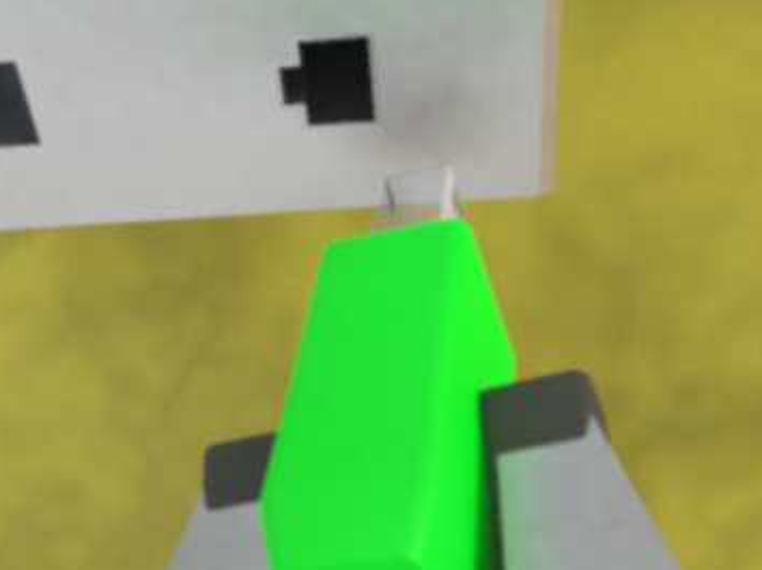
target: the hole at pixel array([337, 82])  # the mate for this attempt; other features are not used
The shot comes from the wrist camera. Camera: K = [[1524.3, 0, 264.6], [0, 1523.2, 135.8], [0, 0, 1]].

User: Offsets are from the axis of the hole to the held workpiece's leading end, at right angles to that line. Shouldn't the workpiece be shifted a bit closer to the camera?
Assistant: Yes
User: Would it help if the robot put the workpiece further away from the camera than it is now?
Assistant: No
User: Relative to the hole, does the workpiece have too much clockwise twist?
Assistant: No.
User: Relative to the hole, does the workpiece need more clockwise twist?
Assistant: Yes.
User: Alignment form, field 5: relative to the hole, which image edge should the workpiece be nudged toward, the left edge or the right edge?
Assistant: Left edge
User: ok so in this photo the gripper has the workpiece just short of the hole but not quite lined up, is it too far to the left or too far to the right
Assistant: too far to the right
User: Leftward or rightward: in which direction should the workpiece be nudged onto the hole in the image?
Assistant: Leftward
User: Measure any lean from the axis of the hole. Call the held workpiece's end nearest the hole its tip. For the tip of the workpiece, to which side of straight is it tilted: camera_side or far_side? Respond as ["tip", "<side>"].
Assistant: ["tip", "far_side"]
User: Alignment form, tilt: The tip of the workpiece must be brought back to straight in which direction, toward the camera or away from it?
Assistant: The tip must be brought back 15° toward the camera.
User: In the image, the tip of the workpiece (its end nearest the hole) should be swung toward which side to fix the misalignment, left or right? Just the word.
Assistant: left
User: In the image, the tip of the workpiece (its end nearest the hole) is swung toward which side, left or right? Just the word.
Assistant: right
